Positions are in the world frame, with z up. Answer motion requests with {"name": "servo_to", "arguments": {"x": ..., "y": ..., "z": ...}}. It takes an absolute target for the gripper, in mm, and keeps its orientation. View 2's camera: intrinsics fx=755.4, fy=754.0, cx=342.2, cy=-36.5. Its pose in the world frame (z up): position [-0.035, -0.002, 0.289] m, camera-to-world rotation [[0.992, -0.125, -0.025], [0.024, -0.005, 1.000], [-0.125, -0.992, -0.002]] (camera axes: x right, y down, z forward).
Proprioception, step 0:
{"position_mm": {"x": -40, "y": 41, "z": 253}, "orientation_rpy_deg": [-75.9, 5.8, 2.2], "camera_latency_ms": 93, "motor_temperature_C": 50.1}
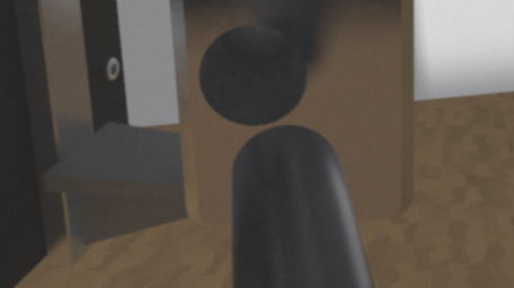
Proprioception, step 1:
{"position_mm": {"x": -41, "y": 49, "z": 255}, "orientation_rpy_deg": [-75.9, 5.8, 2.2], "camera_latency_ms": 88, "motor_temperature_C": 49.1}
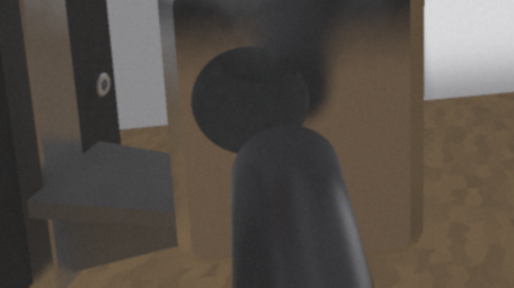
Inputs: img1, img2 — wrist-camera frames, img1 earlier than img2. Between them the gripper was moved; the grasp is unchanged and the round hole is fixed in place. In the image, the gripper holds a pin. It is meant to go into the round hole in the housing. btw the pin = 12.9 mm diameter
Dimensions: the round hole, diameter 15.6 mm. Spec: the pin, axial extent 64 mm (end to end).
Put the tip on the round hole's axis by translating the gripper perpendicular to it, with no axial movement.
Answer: {"name": "servo_to", "arguments": {"x": -45, "y": 48, "z": 259}}
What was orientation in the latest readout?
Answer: [-75.9, 5.8, 2.2]
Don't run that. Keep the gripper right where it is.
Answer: {"name": "servo_to", "arguments": {"x": -41, "y": 49, "z": 255}}
